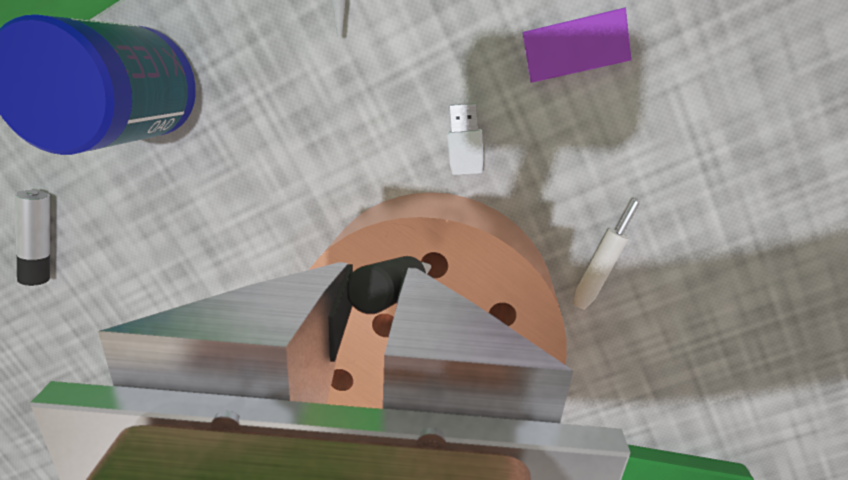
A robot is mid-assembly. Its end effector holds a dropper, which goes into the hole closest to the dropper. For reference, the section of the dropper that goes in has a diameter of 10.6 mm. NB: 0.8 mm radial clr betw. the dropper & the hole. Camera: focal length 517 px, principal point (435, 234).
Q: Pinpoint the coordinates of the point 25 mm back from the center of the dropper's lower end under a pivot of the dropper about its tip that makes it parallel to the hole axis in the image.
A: (420, 293)

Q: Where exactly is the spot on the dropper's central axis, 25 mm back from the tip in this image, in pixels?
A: (413, 272)

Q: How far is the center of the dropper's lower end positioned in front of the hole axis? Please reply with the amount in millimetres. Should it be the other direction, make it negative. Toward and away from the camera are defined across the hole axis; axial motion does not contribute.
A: 4.3

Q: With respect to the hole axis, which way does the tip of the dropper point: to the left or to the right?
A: Right

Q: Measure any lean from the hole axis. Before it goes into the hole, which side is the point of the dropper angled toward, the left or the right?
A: It's angled toward the right.

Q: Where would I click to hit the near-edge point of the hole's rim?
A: (437, 252)

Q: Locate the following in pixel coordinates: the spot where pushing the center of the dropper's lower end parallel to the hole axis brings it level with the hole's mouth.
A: (431, 254)

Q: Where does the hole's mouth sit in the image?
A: (434, 265)

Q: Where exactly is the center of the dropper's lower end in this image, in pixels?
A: (428, 266)

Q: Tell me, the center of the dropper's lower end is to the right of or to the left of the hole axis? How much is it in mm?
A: 2.1 mm left

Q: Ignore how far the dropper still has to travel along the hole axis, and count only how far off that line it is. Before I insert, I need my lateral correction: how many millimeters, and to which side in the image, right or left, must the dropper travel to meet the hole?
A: 2.1 mm, right

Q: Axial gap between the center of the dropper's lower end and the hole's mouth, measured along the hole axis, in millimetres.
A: 13.4 mm

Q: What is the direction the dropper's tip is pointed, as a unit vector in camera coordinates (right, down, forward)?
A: [0.19, -0.02, 0.98]

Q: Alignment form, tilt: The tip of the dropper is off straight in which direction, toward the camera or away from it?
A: The tip is off straight by 15° away from the camera.

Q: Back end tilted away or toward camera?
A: toward
